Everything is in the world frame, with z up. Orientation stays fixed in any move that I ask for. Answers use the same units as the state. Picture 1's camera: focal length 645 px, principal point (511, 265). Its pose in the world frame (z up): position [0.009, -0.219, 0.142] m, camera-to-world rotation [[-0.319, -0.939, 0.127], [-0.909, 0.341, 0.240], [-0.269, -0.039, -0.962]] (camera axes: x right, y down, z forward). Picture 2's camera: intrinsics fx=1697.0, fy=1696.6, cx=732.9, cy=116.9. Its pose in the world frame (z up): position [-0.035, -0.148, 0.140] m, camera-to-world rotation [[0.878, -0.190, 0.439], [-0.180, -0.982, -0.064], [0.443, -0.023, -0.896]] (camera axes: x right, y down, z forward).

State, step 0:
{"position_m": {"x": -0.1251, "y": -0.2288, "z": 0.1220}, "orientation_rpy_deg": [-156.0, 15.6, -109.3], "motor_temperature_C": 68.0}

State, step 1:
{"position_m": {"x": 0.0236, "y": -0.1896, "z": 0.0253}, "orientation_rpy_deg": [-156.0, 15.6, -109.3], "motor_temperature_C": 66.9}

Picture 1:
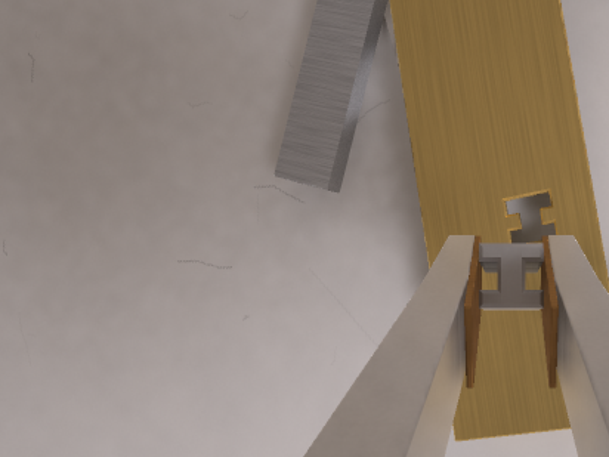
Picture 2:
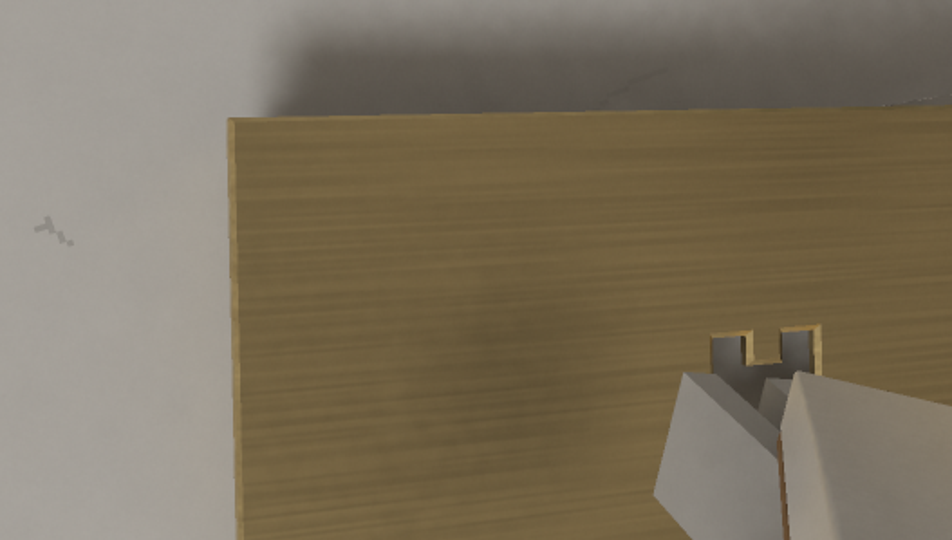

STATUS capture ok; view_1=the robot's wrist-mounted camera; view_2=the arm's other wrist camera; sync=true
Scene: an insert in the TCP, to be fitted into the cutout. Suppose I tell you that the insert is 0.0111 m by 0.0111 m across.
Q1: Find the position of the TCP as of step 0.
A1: {"x": -0.1251, "y": -0.2288, "z": 0.1220}
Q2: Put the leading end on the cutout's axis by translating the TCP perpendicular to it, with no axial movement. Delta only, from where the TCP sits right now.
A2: {"x": 0.0166, "y": -0.0038, "z": 0.0000}
